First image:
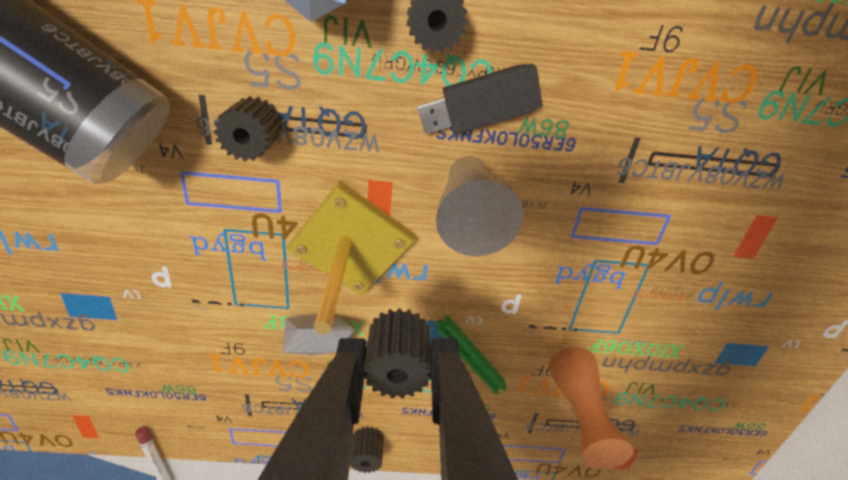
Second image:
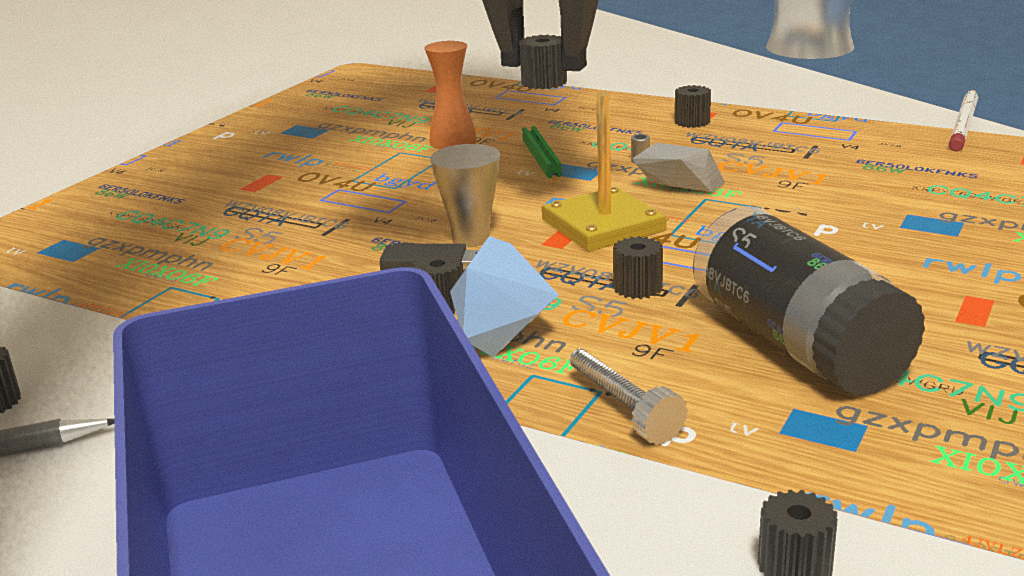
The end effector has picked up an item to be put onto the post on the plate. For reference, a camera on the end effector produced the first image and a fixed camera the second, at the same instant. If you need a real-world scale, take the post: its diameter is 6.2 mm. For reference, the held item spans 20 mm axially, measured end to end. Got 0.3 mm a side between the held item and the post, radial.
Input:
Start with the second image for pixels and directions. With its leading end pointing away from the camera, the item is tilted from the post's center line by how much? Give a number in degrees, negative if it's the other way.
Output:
0

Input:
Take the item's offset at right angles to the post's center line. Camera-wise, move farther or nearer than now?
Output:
Nearer

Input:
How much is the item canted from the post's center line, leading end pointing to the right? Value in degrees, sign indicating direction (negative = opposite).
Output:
0

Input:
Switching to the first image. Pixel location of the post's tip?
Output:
[322, 328]

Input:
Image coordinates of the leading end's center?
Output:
[399, 331]

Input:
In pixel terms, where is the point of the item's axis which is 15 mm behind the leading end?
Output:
[397, 363]

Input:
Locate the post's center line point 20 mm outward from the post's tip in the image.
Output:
[311, 371]

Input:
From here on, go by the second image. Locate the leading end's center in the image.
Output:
[544, 82]

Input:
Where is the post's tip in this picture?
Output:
[602, 93]

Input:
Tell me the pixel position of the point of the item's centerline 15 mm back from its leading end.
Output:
[542, 51]

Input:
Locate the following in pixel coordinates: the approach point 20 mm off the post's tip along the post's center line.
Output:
[602, 51]

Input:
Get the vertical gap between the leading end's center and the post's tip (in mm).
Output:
4 mm

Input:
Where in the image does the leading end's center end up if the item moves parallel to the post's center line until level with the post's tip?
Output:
[544, 90]

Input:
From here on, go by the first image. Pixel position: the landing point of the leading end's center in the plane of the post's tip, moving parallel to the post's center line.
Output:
[399, 323]

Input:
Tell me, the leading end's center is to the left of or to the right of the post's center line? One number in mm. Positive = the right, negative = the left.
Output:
27

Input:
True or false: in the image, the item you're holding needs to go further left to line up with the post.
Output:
True
